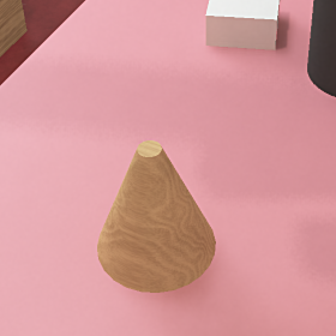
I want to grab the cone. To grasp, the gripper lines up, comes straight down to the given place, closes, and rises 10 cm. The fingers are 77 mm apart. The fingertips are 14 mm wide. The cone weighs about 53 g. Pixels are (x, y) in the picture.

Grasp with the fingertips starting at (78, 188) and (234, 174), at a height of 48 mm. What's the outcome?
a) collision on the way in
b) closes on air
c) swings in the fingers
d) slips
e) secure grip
e
